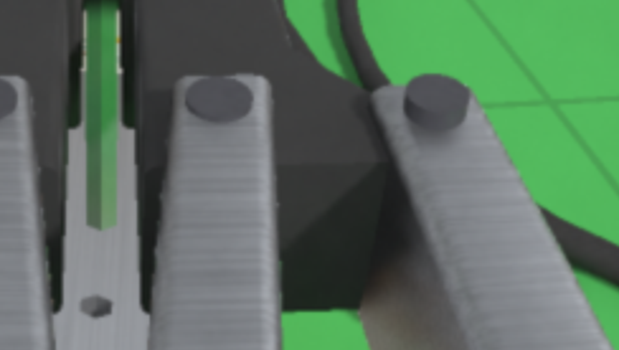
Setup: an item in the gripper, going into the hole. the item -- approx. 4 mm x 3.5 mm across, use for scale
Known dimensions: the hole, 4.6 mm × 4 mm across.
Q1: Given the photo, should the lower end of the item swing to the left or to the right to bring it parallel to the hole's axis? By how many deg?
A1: left, 2.9°
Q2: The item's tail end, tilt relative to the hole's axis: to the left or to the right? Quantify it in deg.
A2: left, 2.9°
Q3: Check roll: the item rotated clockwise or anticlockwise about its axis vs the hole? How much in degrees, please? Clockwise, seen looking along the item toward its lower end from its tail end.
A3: Can't tell exactly from this view: probably between 17.0° clockwise and 11.0° anticlockwise. I'd look again from closer, or from another side.
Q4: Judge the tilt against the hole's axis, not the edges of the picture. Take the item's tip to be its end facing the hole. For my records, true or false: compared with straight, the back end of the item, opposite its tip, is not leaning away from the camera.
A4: True
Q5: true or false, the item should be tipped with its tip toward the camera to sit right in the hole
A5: true
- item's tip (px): (101, 220)
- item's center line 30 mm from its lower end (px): (101, 6)
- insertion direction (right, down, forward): [-0.05, 0.90, 0.42]
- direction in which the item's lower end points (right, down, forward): [0.00, 0.87, 0.50]
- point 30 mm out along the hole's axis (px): (110, 105)
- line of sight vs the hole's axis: 47.7°
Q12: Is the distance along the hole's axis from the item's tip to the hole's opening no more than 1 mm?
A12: no
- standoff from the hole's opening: 13.7 mm
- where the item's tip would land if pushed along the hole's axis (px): (95, 306)
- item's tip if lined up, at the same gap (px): (102, 220)
